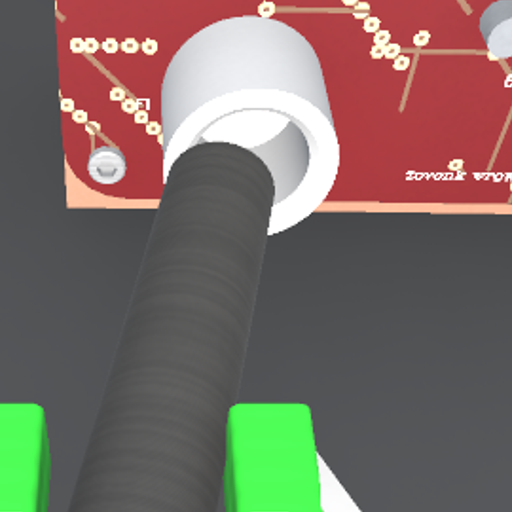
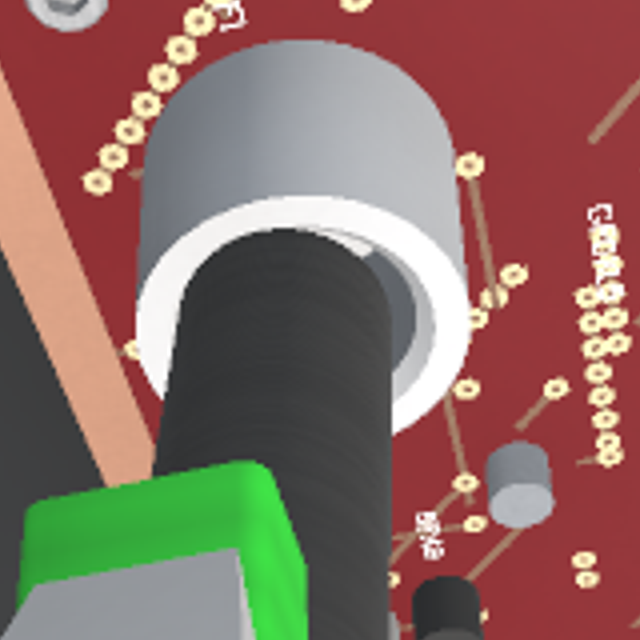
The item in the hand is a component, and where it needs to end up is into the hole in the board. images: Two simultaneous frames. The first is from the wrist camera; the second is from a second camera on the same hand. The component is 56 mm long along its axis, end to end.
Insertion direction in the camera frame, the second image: [0.00, -0.81, 0.59]
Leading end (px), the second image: (284, 328)
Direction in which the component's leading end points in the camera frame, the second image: [0.06, -0.68, 0.73]
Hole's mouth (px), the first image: (250, 169)
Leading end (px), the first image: (220, 189)
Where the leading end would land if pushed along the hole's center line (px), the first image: (218, 171)
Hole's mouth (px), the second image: (302, 335)
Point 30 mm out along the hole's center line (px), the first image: (275, 377)
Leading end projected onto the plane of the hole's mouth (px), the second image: (284, 289)
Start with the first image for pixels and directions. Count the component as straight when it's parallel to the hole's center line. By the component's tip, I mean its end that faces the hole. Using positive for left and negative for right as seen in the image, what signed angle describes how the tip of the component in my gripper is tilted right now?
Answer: -12°
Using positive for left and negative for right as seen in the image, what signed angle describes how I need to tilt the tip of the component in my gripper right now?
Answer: 12°
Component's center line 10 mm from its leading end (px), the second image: (275, 428)
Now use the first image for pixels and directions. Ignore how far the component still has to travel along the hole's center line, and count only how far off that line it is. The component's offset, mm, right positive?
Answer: -3 mm
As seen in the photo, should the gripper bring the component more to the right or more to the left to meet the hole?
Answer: It should bring it more to the right.
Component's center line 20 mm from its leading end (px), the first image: (188, 321)
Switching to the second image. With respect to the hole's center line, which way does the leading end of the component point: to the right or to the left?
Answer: Right
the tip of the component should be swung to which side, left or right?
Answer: left
